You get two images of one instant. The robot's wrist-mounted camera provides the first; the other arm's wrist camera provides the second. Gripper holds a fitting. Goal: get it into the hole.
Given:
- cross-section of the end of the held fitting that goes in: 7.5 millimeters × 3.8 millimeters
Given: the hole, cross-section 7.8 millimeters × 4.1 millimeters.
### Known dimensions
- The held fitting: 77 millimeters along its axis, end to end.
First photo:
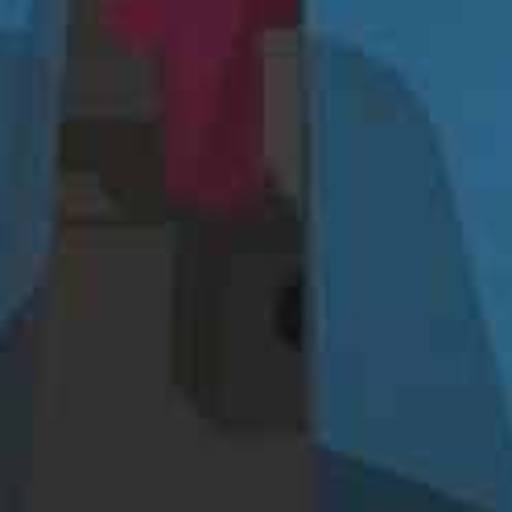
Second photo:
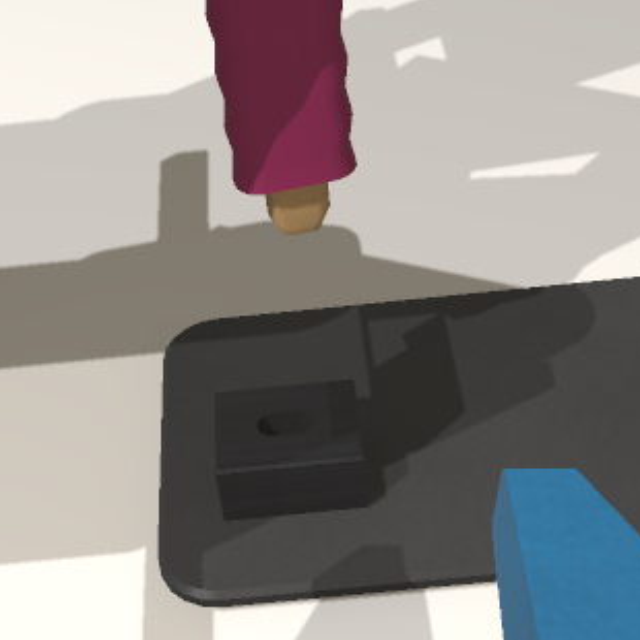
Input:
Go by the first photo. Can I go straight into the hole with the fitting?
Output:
Not yet. Roll the fitting 8° clockwise, as seen from its back end. Shift the fitting 7.8 mm to the right and 4.4 mm toward the viewer. Then push it straight in.
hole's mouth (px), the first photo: (297, 308)
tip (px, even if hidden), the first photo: (214, 163)
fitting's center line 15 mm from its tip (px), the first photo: (208, 90)
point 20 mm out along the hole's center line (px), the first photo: (301, 231)
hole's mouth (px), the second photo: (286, 423)
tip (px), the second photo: (301, 227)
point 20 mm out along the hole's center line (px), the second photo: (272, 303)
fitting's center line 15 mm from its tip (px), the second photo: (287, 117)
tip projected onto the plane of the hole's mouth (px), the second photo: (315, 379)
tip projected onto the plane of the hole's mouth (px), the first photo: (220, 265)
